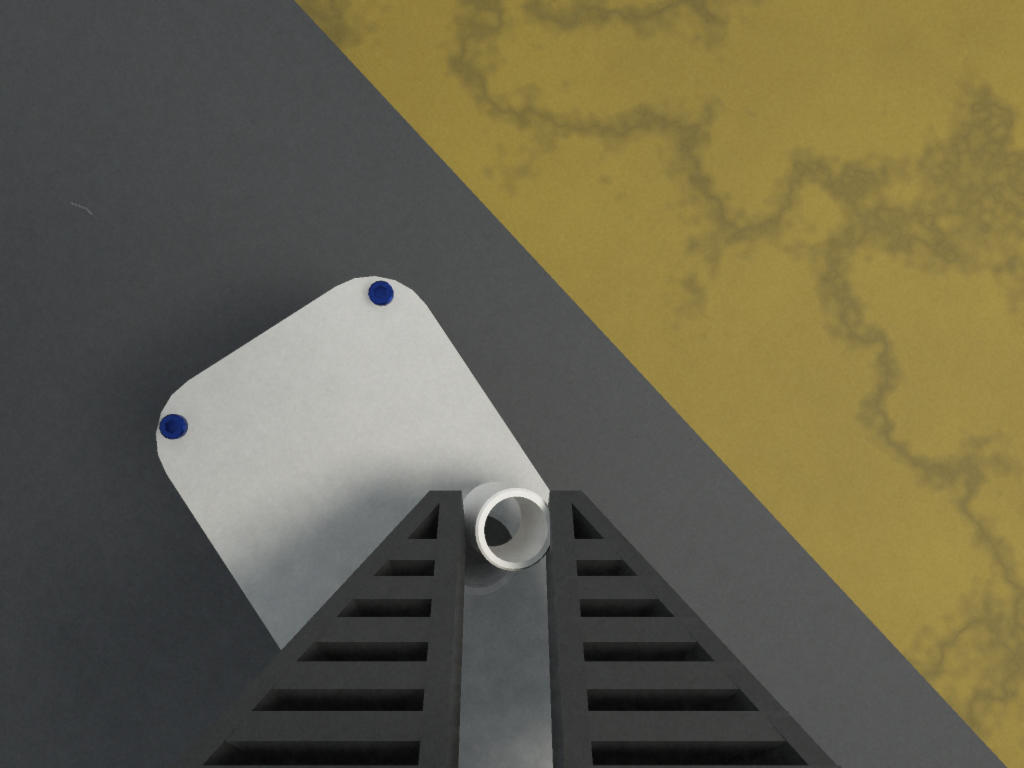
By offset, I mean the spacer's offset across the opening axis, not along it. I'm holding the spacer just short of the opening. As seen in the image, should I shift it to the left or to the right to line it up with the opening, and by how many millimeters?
To the left, 3 mm

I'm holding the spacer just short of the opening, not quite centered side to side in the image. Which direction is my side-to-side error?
Rightward.

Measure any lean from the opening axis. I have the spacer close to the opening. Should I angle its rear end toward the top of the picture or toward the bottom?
Bottom

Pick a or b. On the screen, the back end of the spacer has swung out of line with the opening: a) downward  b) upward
b

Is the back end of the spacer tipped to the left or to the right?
right

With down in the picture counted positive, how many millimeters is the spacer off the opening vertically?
-7 mm

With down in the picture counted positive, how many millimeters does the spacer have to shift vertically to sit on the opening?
7 mm

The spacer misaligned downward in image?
No
